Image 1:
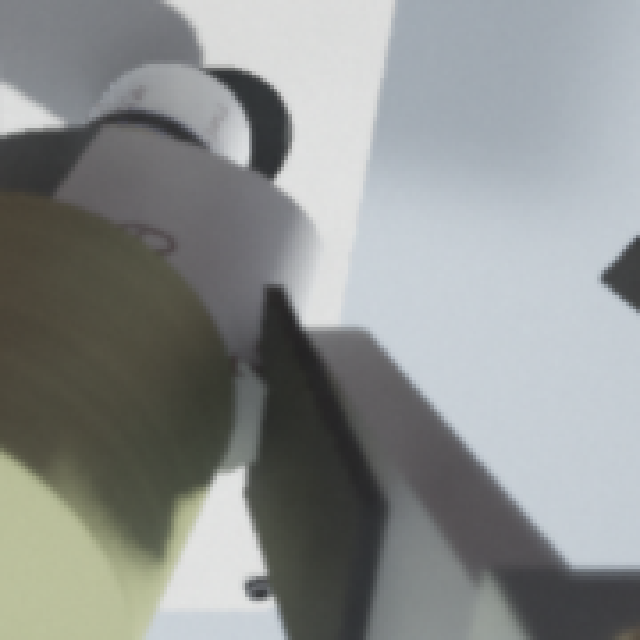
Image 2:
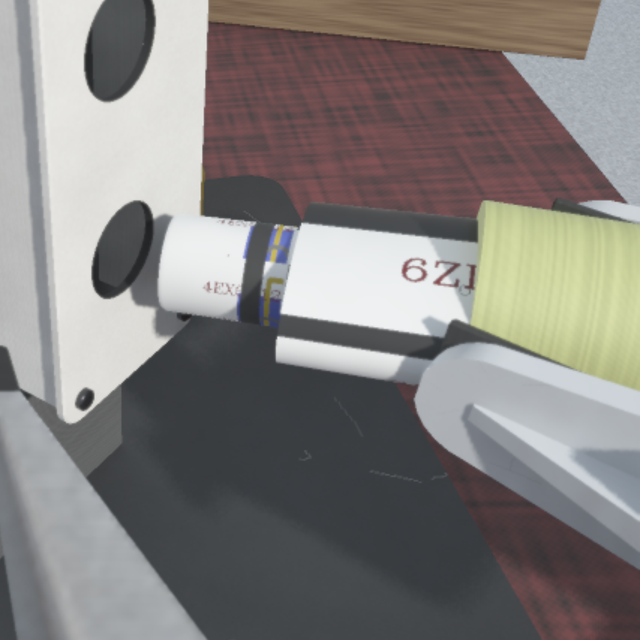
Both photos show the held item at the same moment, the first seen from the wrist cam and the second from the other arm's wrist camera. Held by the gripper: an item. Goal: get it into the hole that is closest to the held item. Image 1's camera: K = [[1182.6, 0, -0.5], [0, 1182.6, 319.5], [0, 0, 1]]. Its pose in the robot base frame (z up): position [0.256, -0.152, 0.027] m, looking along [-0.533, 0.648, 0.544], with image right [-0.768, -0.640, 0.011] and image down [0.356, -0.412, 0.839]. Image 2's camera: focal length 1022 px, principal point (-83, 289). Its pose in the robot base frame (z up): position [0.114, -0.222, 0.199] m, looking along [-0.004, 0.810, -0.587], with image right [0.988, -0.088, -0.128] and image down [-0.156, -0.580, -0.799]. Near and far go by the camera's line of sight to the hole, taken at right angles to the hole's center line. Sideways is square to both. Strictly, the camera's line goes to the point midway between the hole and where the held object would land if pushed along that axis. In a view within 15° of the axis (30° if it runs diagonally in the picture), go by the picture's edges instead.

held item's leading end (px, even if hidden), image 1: (171, 136)
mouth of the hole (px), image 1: (212, 142)
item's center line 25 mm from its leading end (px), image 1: (112, 237)
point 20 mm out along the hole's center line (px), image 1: (240, 220)
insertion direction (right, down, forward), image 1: [0.00, -0.54, 0.84]
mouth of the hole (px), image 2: (123, 250)
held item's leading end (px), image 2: (169, 261)
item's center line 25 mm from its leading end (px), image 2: (310, 280)
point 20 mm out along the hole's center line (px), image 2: (218, 287)
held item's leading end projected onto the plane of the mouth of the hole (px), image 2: (142, 251)
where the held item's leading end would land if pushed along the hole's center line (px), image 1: (165, 115)
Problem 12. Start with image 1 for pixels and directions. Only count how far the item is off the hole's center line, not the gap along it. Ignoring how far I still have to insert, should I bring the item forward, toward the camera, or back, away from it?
I should bring it back.
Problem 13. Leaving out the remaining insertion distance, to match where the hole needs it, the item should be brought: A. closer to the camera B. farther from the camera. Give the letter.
B
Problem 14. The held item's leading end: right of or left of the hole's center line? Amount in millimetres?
left, 4 mm
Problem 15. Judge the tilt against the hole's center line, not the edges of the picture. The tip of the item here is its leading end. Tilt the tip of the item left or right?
Left
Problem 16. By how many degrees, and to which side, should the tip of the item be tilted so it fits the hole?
19° to the left
